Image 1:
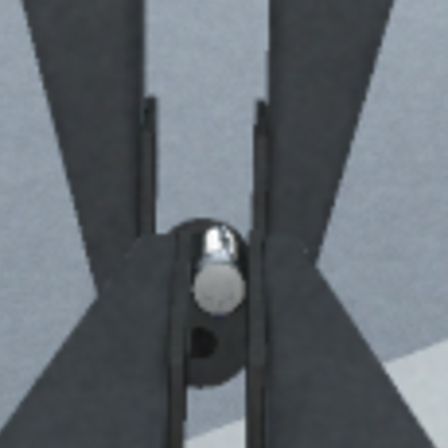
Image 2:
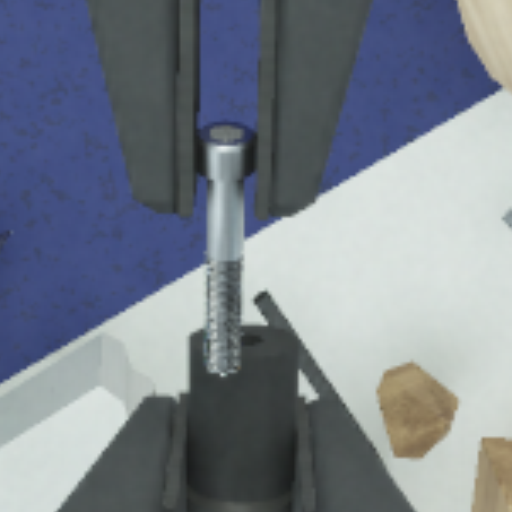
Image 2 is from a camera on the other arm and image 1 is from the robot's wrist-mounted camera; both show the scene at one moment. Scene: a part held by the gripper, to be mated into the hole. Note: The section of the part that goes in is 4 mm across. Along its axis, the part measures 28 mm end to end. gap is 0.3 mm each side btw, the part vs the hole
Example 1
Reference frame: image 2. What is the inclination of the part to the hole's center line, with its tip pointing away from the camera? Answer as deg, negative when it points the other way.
17
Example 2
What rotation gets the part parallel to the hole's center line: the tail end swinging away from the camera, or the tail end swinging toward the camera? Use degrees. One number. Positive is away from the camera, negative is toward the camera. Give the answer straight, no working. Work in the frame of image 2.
17
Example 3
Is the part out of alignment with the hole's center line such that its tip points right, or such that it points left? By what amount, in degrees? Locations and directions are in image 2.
0°
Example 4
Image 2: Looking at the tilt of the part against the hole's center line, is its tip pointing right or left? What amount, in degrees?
0°
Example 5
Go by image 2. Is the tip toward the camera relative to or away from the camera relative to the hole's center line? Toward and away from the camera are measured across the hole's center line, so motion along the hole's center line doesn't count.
Toward
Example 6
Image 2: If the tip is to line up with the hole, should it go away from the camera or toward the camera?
Away
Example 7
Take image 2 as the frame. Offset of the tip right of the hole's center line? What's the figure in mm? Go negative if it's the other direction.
-2.3
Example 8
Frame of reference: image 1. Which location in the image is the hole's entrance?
(199, 343)
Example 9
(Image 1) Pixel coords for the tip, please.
(219, 243)
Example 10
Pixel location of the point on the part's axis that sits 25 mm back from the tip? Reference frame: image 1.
(218, 282)
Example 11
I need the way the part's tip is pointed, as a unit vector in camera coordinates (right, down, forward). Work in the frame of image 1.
[-0.01, -0.06, 1.00]
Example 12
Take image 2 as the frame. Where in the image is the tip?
(223, 365)
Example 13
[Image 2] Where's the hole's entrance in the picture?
(243, 339)
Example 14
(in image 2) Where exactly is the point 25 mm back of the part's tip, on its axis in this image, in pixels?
(225, 163)
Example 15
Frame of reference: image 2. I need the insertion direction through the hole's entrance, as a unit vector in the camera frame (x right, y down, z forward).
[-0.03, 0.96, 0.27]
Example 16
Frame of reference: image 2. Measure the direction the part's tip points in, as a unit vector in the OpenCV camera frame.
[-0.02, 0.84, 0.54]
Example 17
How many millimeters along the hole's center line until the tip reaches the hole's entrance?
2.0 mm
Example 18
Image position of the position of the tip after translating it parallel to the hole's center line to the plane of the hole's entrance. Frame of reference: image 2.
(222, 382)
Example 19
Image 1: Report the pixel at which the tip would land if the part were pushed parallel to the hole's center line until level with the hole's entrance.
(219, 236)
